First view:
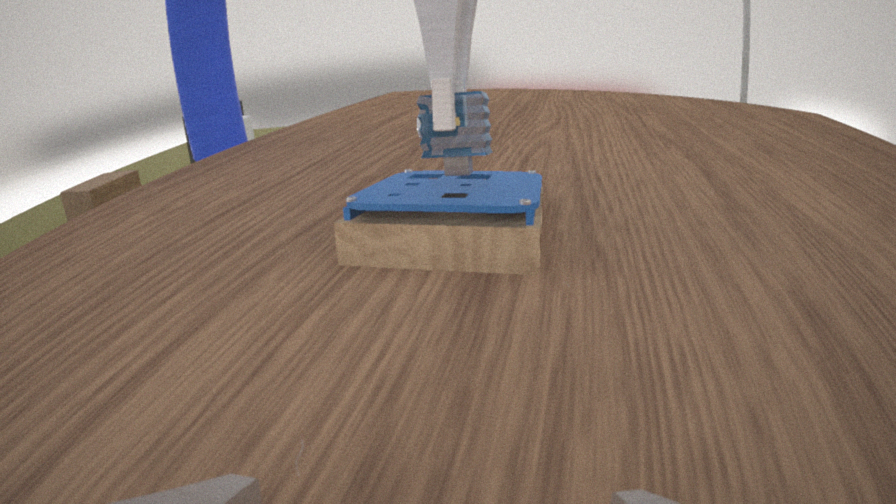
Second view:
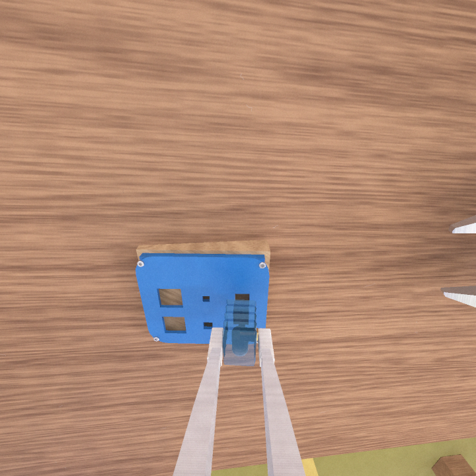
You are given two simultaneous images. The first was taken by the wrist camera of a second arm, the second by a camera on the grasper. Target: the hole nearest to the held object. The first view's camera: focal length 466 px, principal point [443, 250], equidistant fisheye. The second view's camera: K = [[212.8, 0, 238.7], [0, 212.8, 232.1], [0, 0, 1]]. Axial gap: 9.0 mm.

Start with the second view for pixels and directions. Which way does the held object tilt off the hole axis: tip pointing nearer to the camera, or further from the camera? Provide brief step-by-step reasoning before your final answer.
If it were straight, the held object would be seen about 42° from end-on
It's seen about 46° from end-on
Its rear end leans 46 - 42 = 4° further from the camera, so its tip points nearer to the camera
=> nearer
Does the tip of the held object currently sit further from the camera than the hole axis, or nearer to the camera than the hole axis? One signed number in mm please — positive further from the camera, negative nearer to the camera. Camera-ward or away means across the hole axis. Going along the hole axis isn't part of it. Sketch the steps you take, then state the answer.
The second view: tip at [241, 306], hole at [242, 299]
The first view: tip at [459, 174], hole at [454, 195]
Let g be the gap along the axis, d the offset away from the second view's camera, and s the offset to the right in the second view
s ≈ -0.3 mm
In the second view it looks 4.4 mm out along the axis: 0.65 g + 0.76 d = 4.4
In the first view it looks 8.8 mm out along the axis: 0.98 g + 0.04 d - 0.18 s = 8.8
Solving: g = 9.0 mm, d = -1.9 mm
=> -1.9
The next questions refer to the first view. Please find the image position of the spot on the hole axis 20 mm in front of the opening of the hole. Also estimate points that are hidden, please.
[453, 148]
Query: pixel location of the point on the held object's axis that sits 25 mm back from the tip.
[455, 115]
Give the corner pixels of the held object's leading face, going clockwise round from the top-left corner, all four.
[445, 176], [450, 173], [472, 172], [468, 175]
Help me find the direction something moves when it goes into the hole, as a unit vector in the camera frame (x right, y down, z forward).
[0.03, 0.95, 0.30]
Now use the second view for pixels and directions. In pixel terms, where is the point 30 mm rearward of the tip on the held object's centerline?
[239, 345]
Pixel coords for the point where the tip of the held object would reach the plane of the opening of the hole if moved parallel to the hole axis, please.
[241, 297]
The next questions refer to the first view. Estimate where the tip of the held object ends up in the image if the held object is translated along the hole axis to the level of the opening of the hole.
[459, 195]
